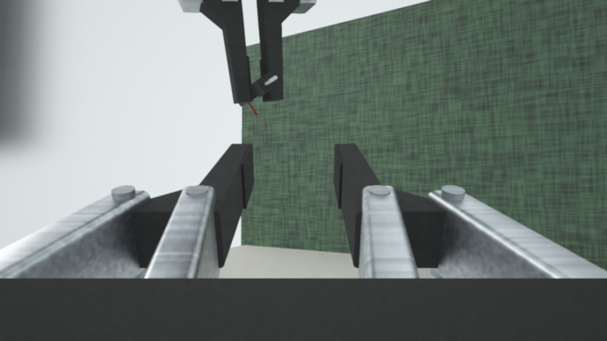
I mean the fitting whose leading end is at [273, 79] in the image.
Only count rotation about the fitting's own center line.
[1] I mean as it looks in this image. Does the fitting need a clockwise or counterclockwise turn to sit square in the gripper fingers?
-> clockwise
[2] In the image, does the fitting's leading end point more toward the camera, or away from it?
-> toward
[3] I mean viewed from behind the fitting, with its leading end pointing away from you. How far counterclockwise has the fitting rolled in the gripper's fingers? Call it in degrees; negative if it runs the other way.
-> -28.8
